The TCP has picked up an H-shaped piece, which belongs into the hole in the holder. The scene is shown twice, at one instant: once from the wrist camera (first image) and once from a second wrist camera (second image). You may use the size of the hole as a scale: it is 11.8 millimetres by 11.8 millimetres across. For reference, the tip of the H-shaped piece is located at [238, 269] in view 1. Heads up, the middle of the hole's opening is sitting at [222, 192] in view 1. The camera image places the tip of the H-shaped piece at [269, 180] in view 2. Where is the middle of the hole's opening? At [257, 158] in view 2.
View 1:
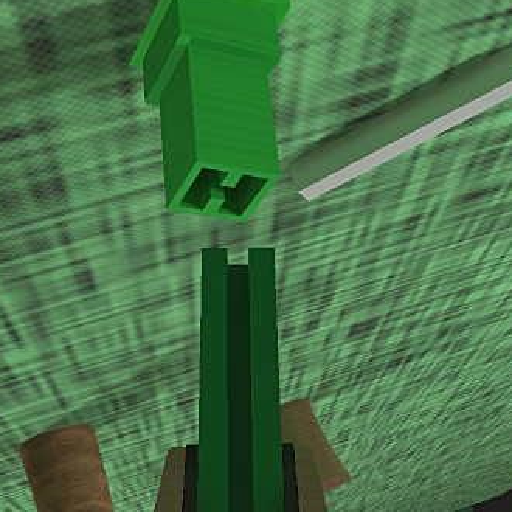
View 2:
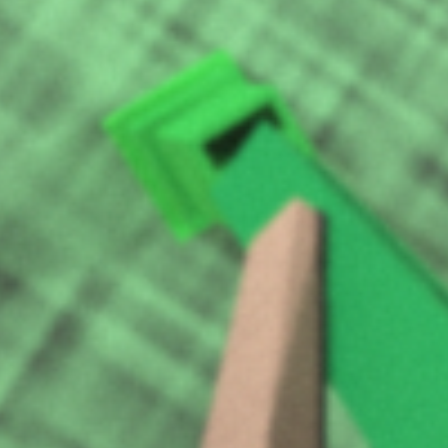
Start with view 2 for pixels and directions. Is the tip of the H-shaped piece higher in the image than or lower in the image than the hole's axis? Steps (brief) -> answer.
Tip at [269, 180], hole at [257, 158]
Gap along the axis ≈ 16.4 mm
Pushed straight in, it lands at [237, 171]
Its miss has a component of 12.6 px toward the bottom of the picture
Scale that way ≈ 7.26 px/mm
Offset = 12.6 / 7.26 = 1.7 mm
So: lower
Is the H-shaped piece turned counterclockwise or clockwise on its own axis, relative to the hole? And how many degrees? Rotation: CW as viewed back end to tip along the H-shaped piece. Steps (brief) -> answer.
Across its tip, its midline runs from [245, 212] to [294, 147]
Matched to the hole, that would run from [234, 201] to [304, 159]
So it's rolled about 23° counterclockwise
So: 23° counterclockwise
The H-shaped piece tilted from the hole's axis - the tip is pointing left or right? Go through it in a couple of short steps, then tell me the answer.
Tip at [269, 180]
50 mm back along its center line: [392, 331]
If it were straight, that would be at [419, 221]
The difference has a component of 22.8 px left
At about 10.44 px/mm, that's 22.8 / 10.44 = 2.2 mm
Its back end leans asin(2.2 / 50) = 3° that way, so its tip points right
So: right
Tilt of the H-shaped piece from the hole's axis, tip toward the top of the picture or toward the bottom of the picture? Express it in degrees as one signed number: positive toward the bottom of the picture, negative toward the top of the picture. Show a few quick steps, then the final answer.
Tip at [269, 180]
50 mm back along its center line: [392, 331]
If it were straight, that would be at [419, 221]
The difference has a component of 110.2 px toward the bottom of the picture
At about 11.17 px/mm, that's 110.2 / 11.17 = 9.9 mm
Its back end leans asin(9.9 / 50) = 11° that way, so its tip points toward the top of the picture
So: -11
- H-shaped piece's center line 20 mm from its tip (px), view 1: [239, 375]
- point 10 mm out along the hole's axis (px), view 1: [227, 244]
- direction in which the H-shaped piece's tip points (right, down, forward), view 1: [-0.01, -0.81, 0.58]
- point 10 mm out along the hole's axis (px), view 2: [276, 162]
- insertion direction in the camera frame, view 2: [-0.33, -0.01, 0.94]
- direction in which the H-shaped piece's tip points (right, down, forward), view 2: [-0.28, -0.21, 0.94]
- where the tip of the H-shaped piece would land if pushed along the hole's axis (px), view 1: [229, 182]
